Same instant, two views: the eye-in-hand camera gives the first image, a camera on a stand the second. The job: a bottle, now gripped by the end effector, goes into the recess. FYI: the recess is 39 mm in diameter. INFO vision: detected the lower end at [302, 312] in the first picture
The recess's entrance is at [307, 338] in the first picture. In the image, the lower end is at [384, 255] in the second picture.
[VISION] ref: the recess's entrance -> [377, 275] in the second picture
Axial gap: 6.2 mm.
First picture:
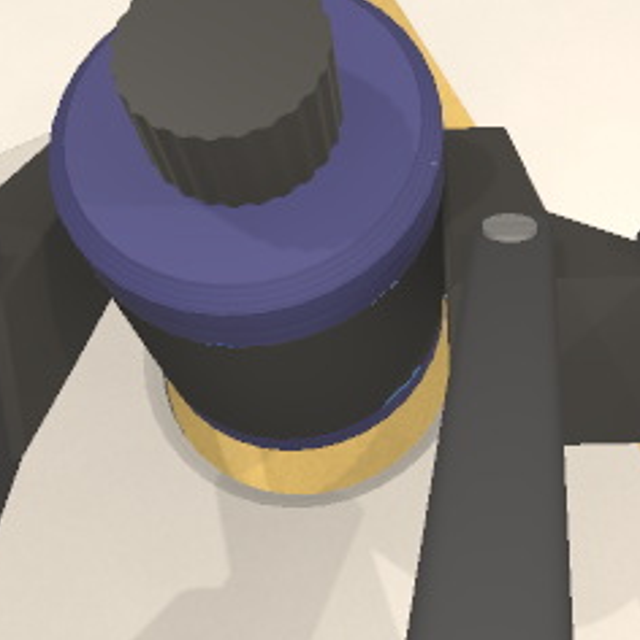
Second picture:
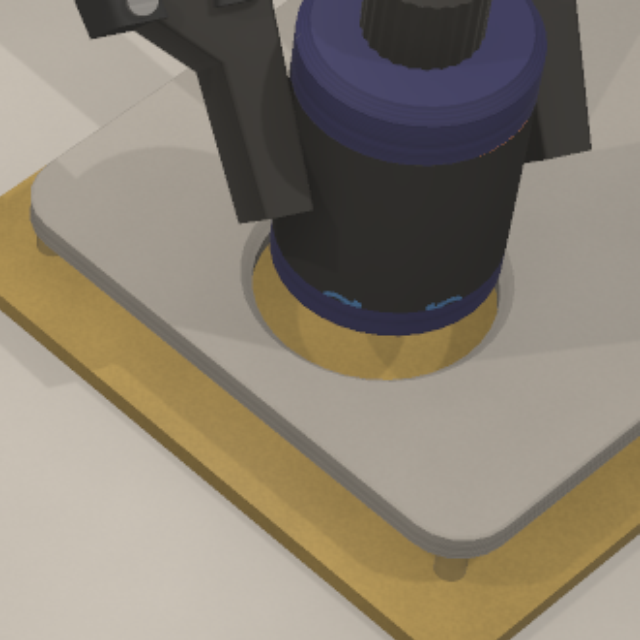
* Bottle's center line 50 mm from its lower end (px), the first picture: [242, 114]
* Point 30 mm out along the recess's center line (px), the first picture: [278, 246]
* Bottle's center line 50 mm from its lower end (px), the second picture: [423, 22]
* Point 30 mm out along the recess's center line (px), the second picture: [398, 143]
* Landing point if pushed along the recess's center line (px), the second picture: [380, 281]
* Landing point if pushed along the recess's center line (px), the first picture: [307, 328]
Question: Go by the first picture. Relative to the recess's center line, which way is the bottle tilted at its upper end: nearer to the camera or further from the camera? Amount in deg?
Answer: 0°
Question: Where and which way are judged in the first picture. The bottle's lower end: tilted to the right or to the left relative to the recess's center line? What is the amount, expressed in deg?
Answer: 0°
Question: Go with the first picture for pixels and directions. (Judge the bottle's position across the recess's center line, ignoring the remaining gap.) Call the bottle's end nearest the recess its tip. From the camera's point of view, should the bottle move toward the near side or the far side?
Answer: Toward the near side.
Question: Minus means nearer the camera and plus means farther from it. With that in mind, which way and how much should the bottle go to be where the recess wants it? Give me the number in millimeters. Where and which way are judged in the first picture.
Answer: -1.3 mm
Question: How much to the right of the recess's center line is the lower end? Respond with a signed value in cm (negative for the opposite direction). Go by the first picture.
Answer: +0.04
